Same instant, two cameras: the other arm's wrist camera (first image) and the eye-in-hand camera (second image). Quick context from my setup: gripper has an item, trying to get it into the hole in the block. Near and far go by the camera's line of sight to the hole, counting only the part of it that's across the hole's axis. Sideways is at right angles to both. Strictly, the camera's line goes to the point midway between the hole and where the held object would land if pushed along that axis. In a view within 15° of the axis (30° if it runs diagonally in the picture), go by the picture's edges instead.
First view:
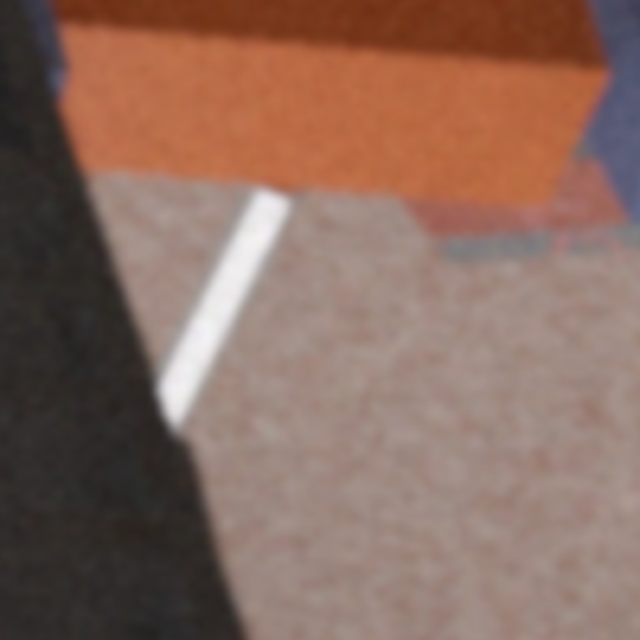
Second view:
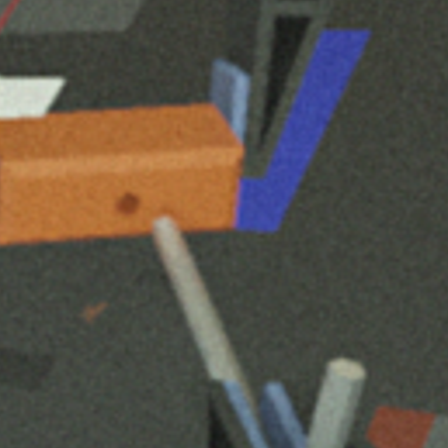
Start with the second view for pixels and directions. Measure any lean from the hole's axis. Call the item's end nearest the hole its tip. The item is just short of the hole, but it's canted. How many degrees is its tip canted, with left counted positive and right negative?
-3°
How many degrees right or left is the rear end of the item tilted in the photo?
3° left.
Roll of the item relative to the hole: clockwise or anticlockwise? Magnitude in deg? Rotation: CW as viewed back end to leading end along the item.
Can't tell exactly from this view: somewhere between 36° clockwise and 1° anticlockwise. I'd look again from closer, or from another side.
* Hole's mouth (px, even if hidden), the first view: (254, 111)
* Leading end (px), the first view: (281, 178)
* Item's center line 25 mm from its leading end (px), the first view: (180, 378)
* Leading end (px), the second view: (163, 226)
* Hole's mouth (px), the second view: (127, 204)
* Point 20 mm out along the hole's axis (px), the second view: (166, 277)
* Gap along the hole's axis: 0.69 cm
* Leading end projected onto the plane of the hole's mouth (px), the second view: (150, 202)
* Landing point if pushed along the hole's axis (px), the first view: (305, 116)
